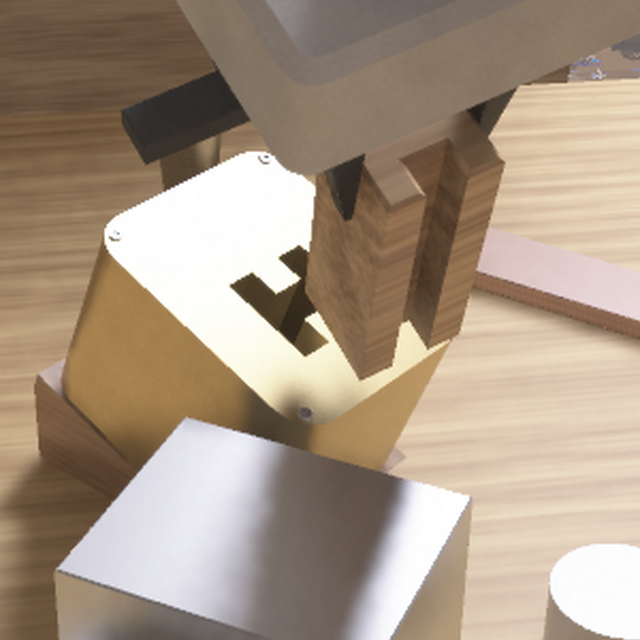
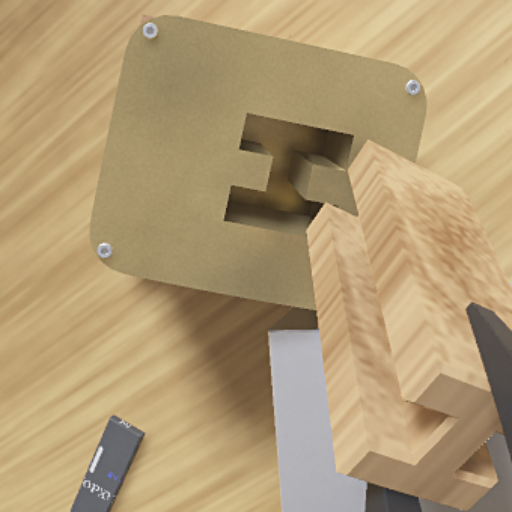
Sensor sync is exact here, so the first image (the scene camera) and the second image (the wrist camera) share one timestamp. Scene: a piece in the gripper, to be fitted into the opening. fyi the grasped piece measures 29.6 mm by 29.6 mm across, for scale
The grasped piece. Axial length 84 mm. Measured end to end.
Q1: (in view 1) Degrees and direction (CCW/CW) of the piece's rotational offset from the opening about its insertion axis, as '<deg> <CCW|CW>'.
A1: 16.1 CW
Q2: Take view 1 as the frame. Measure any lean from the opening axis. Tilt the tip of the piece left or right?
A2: Left
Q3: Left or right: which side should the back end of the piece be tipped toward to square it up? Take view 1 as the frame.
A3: Right
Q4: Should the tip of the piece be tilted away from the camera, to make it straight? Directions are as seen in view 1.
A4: No
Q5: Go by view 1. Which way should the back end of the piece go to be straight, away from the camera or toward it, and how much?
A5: Away from the camera, 19.0 degrees.
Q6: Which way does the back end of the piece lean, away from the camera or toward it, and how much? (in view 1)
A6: Toward the camera, 19.0 degrees.
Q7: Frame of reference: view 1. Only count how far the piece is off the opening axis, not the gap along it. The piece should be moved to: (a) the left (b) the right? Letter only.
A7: a
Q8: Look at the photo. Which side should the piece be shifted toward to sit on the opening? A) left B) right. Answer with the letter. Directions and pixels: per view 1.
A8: A
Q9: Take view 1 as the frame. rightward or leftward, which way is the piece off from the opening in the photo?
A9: rightward
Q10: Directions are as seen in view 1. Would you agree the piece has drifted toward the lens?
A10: Yes
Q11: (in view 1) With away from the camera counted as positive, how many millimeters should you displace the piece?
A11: 10.5 mm
